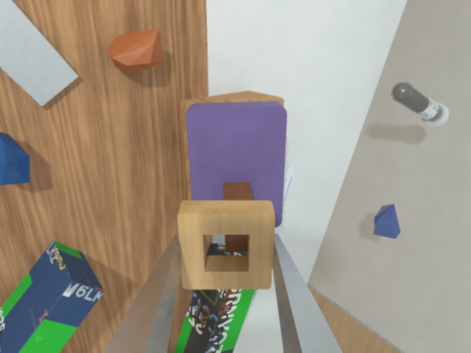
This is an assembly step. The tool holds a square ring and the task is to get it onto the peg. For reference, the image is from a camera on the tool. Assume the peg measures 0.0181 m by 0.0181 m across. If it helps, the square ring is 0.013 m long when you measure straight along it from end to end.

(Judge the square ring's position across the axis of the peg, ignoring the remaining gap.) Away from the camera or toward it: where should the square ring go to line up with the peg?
Away from it
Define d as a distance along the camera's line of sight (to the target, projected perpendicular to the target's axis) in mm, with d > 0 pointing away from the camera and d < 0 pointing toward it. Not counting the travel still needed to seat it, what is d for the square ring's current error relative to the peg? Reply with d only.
-1.7
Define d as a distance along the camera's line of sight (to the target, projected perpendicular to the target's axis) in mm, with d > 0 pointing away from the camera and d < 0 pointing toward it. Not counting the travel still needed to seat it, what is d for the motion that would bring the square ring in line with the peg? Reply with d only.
1.7
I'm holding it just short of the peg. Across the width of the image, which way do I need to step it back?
To the right.
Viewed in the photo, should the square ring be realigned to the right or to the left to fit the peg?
Right
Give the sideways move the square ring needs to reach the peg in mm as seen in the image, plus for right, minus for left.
+8.0 mm
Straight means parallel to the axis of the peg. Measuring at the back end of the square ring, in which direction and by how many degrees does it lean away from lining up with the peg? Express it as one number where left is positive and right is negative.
+2.6°
